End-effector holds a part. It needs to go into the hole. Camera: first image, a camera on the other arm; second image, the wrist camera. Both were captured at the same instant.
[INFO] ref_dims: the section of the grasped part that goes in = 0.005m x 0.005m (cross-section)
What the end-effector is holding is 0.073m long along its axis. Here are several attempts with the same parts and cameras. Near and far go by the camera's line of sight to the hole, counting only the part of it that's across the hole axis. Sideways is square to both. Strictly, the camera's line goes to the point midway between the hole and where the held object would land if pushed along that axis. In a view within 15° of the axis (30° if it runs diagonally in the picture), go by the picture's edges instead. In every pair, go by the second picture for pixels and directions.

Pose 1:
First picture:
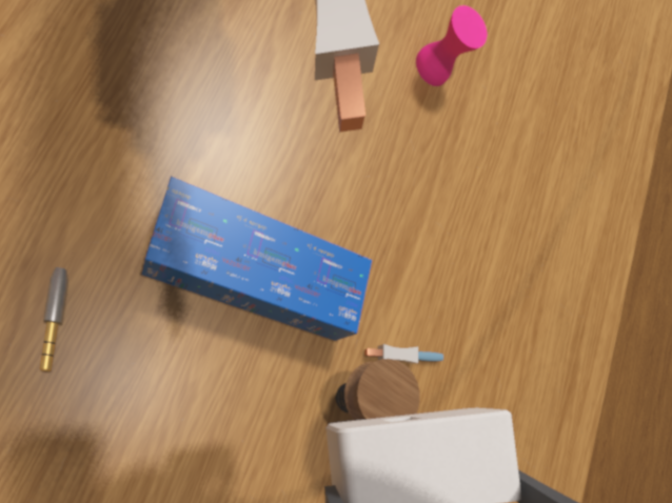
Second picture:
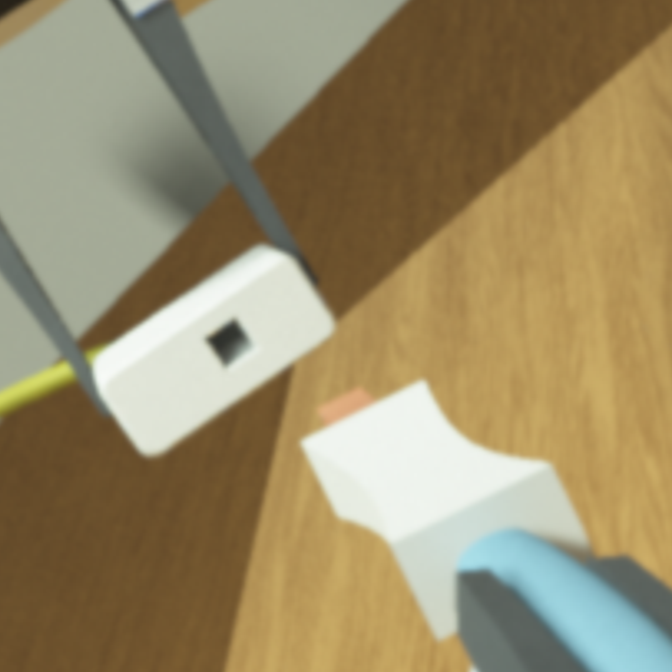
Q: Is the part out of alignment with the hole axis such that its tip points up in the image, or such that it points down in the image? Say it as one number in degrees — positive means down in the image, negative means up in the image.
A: 0
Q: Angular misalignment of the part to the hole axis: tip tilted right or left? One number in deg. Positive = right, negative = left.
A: 0
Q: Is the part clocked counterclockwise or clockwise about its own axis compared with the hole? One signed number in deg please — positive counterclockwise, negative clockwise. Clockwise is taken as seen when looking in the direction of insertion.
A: -8
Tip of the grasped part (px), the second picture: [348, 418]
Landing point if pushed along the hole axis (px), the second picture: [250, 328]
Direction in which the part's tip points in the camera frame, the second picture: [0.00, -0.10, 0.99]

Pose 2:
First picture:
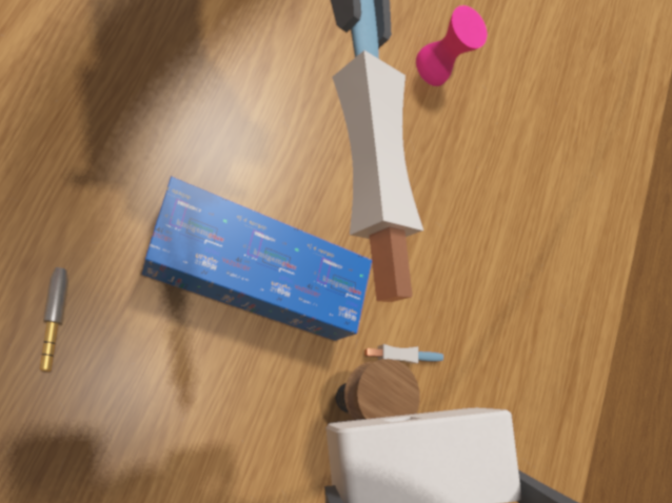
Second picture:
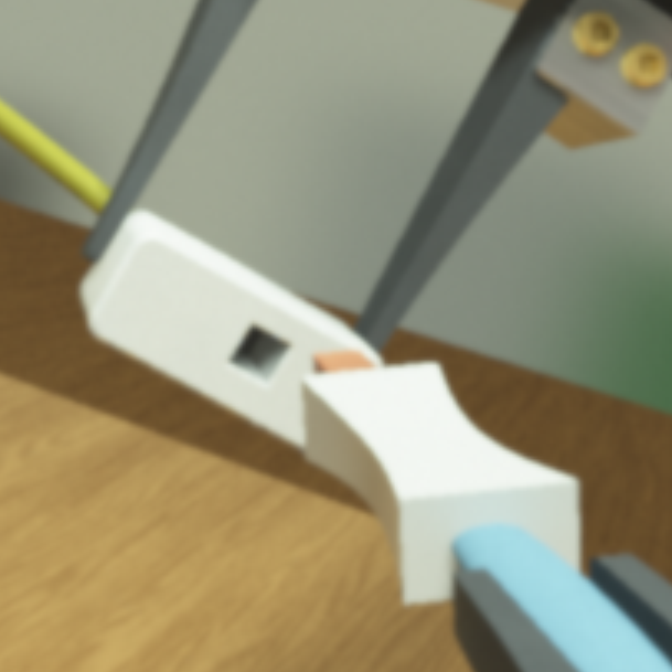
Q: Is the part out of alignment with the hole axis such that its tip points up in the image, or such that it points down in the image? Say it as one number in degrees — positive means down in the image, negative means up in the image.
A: 0
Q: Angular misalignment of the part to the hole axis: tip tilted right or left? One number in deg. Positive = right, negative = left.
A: 0
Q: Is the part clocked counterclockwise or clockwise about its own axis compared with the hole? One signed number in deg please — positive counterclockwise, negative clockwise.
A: +35
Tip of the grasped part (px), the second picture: [336, 373]
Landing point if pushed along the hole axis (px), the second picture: [287, 319]
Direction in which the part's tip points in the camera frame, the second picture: [-0.02, -0.19, 0.98]

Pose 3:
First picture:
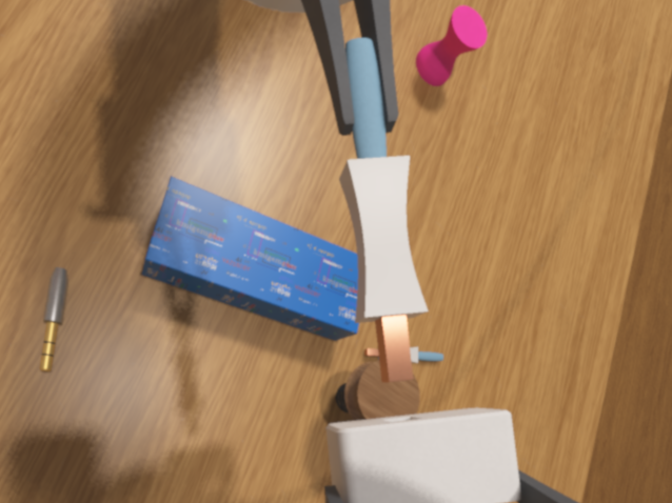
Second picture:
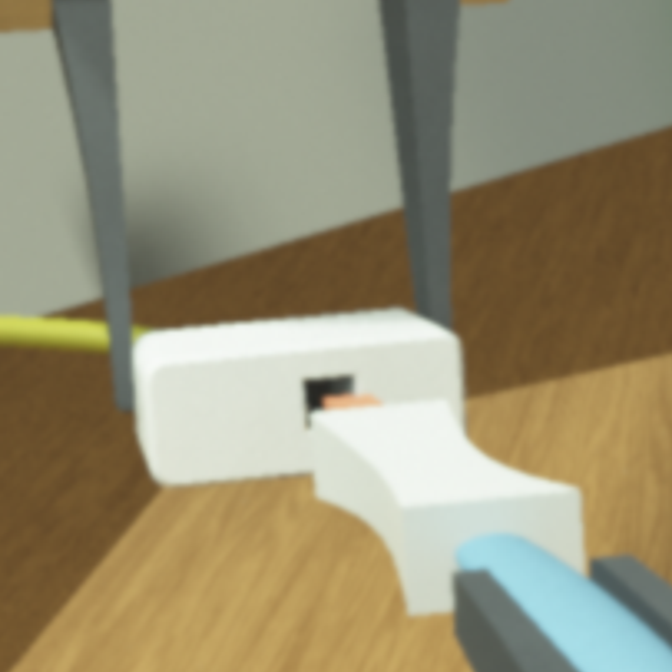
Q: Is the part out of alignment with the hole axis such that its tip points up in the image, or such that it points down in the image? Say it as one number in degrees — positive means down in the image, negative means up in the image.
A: 0
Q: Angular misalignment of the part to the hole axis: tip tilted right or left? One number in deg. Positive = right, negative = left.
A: 0
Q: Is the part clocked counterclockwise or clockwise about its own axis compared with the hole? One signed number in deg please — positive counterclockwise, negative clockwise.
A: 0
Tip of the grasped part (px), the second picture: [348, 418]
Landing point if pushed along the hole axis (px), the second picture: [331, 403]
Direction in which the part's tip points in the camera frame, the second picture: [0.00, -0.10, 0.99]

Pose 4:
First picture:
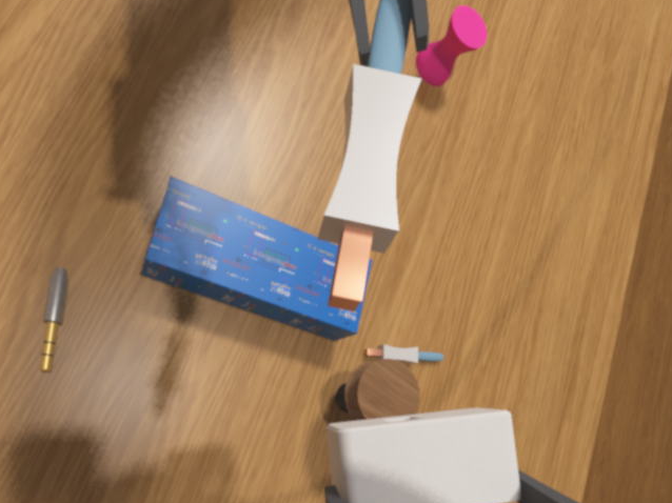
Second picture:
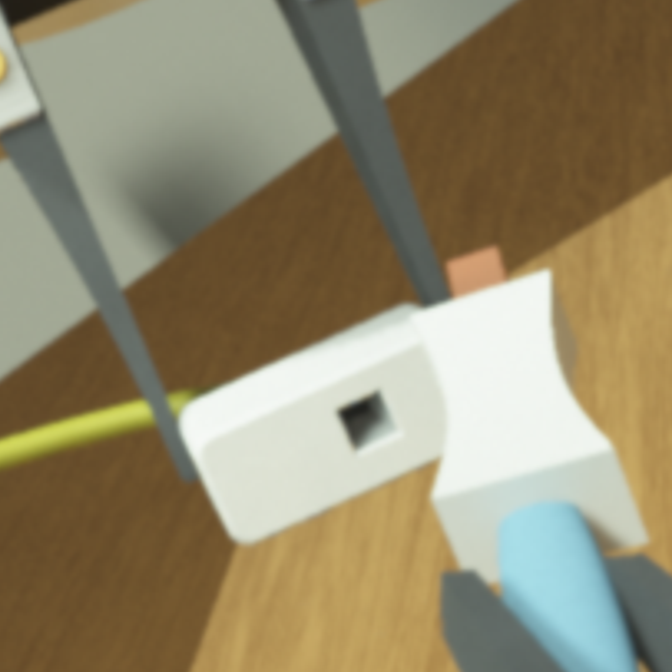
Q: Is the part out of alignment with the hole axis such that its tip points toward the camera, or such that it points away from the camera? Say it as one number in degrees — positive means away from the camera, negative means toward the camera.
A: +2
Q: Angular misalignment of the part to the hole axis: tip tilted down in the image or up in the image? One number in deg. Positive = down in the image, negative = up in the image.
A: -20
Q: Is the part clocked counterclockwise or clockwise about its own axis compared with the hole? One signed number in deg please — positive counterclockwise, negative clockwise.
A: -1
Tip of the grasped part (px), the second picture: [479, 275]
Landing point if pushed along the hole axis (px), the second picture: [417, 253]
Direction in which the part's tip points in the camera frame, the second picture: [0.20, -0.38, 0.90]
